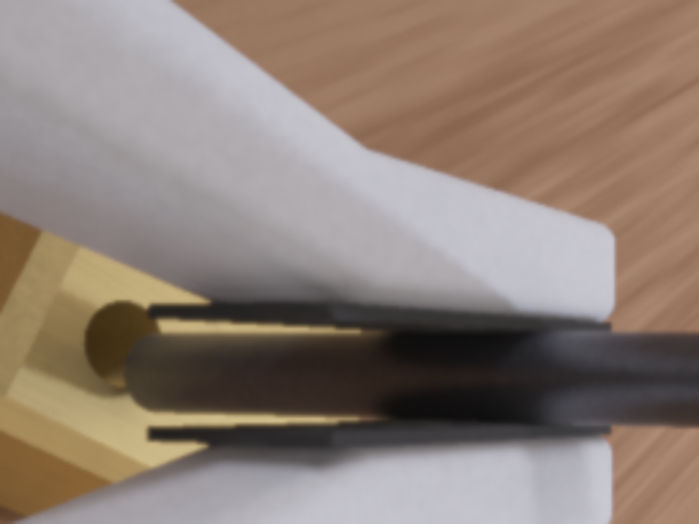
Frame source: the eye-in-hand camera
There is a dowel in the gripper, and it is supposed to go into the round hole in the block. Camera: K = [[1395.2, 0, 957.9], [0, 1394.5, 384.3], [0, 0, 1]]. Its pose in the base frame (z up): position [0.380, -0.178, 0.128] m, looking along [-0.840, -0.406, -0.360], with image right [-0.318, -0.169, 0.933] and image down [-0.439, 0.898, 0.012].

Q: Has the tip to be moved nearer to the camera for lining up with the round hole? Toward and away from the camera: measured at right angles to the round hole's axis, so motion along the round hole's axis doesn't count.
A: yes
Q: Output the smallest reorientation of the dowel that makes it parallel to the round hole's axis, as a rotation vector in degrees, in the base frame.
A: [0, 0, 0]
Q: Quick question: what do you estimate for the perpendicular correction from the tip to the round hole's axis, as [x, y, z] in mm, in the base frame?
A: [2.6, -1.3, 0.0]
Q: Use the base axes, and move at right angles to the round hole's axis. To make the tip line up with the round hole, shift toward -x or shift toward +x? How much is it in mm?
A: 2.6 mm +x
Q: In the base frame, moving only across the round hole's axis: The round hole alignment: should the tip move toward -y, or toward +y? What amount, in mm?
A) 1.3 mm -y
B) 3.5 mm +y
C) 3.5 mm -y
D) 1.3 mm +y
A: A
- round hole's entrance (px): (124, 343)
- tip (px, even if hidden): (153, 372)
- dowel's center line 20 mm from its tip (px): (345, 375)
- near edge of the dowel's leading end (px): (125, 373)
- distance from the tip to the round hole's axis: 3.0 mm
